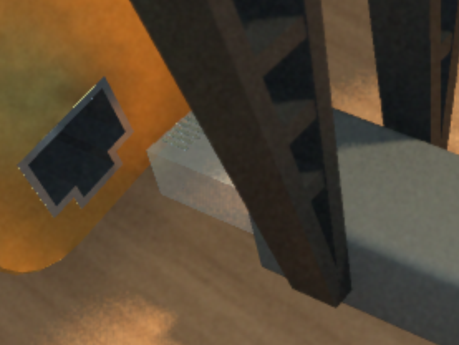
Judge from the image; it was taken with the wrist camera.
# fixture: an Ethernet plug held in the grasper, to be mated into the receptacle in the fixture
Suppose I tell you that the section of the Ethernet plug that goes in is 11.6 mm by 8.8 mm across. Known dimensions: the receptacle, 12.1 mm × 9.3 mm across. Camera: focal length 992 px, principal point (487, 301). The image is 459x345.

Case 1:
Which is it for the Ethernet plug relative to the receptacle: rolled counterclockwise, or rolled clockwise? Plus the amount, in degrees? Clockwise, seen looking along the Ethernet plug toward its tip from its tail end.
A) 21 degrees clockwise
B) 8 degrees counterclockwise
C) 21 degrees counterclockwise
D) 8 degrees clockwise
D

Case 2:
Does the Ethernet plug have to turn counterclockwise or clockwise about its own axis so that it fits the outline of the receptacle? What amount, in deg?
counterclockwise, 8 degrees

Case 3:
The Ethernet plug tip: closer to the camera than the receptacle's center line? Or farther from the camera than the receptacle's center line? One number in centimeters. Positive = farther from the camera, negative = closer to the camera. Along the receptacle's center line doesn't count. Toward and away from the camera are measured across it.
0.7

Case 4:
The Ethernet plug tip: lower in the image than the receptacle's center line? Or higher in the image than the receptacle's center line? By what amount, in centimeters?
higher, 0.5 cm

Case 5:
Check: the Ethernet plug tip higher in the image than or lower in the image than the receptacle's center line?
higher

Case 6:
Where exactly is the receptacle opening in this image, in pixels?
(78, 147)

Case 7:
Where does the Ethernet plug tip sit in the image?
(185, 141)

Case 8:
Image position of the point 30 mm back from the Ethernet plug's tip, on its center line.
(411, 233)

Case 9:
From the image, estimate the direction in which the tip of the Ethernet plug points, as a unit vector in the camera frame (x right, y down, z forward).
[-0.88, -0.37, 0.29]

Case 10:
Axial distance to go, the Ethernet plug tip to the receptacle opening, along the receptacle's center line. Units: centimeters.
0.8 cm

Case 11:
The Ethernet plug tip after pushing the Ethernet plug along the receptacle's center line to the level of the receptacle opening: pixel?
(133, 120)

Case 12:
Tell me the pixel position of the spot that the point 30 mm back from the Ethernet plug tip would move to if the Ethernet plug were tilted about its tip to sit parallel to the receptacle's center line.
(411, 233)

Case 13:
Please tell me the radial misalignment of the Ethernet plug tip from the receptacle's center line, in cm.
0.8 cm
